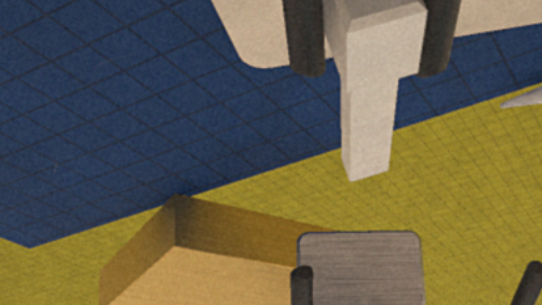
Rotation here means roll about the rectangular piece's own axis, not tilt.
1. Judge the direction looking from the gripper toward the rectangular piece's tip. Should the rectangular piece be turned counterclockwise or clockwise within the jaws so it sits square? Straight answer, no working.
clockwise
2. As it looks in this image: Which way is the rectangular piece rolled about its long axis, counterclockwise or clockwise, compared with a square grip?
counterclockwise
